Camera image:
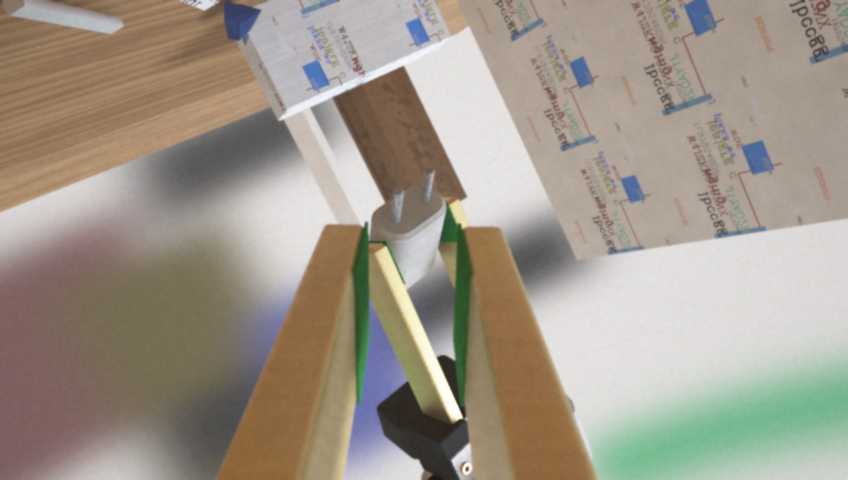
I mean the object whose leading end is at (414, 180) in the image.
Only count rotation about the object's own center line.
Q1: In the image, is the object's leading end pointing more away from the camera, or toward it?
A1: toward
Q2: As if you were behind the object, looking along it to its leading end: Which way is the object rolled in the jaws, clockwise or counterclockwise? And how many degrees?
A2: 3° clockwise
